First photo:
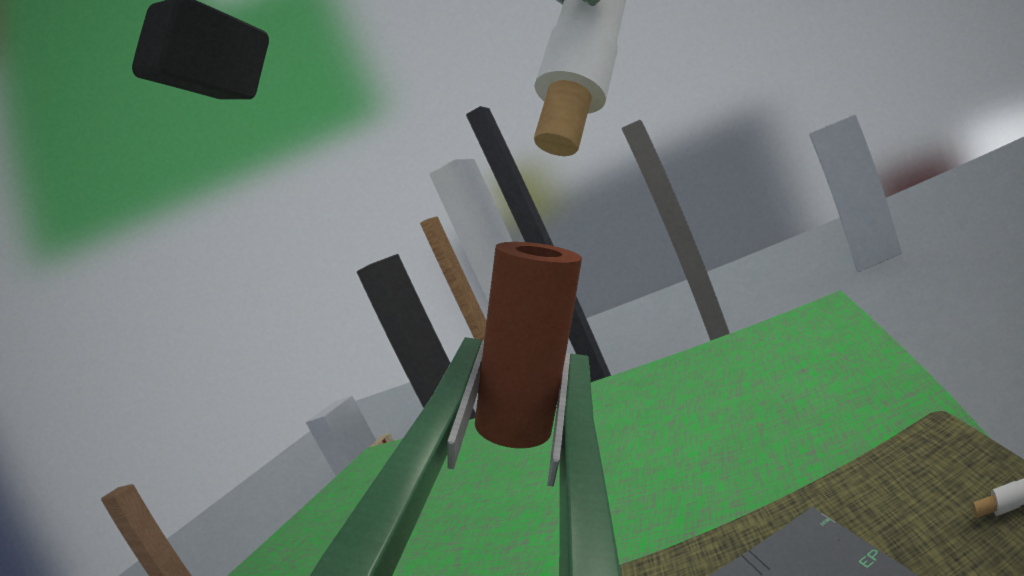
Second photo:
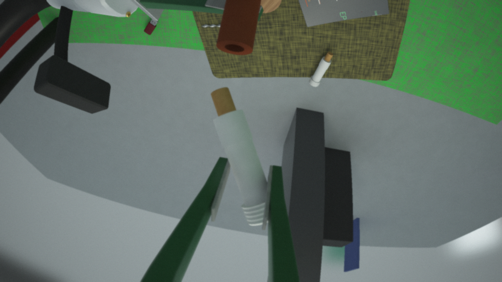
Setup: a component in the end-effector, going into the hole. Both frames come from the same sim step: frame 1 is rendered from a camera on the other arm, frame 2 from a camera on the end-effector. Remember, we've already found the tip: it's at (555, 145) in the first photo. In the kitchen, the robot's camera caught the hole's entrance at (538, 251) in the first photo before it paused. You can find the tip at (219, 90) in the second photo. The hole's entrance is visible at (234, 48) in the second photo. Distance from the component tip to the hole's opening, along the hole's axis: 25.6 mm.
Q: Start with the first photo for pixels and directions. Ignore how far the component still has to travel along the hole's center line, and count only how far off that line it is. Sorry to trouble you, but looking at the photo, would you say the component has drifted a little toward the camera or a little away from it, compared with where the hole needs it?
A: toward
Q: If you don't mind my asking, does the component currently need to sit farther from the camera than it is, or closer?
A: farther
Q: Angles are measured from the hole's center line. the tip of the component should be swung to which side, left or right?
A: right
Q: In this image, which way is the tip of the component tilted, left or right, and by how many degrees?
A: Left, 7 degrees
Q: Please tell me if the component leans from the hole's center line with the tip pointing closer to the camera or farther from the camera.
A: Closer
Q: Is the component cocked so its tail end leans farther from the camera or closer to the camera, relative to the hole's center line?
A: Farther
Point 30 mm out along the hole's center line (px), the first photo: (556, 126)
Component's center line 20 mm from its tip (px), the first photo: (574, 76)
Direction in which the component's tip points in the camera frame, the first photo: [-0.26, 0.94, -0.20]
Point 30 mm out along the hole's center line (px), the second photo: (225, 98)
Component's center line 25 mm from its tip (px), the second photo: (234, 133)
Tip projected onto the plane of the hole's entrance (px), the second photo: (227, 48)
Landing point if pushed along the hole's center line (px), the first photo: (540, 255)
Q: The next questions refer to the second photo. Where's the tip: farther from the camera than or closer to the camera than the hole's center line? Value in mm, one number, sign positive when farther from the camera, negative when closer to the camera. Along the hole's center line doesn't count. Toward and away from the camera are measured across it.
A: 2.1
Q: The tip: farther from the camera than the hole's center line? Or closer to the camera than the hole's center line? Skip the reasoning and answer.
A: Farther
